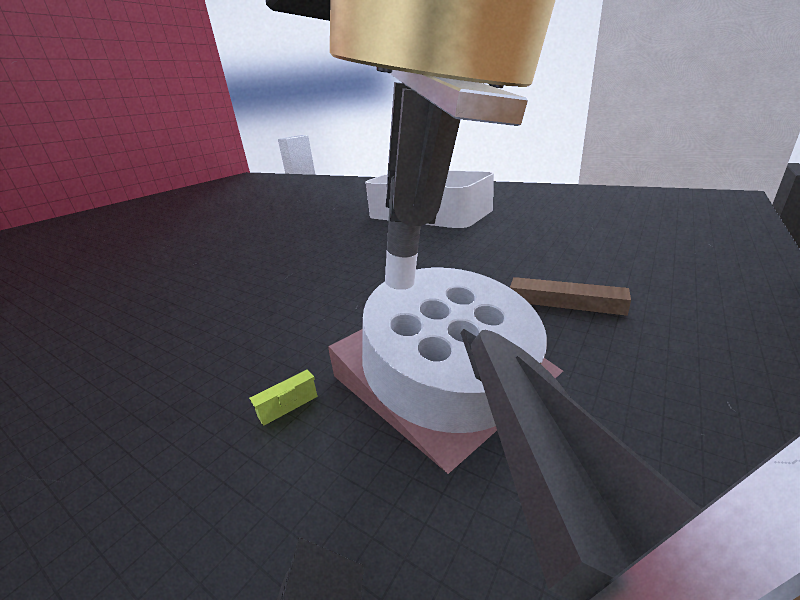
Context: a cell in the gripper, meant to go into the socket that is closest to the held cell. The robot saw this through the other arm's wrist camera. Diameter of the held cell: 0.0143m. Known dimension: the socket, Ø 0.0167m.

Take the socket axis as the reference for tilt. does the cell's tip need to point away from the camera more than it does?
yes
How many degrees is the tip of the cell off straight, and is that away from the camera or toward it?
4°, toward the camera
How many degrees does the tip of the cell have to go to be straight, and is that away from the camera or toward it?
4°, away from the camera
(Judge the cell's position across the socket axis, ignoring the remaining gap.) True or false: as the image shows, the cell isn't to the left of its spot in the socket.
False
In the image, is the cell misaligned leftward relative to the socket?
Yes
